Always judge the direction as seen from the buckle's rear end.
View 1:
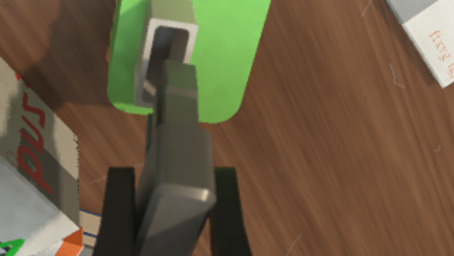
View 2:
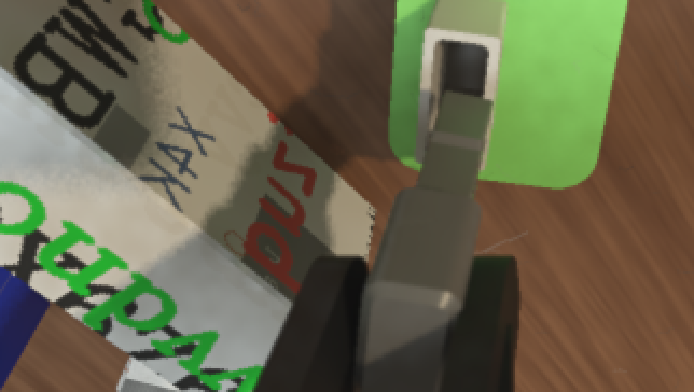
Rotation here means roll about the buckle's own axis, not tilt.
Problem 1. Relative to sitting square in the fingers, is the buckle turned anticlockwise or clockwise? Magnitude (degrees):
Clockwise, 14°

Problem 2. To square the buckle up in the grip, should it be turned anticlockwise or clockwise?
Anticlockwise
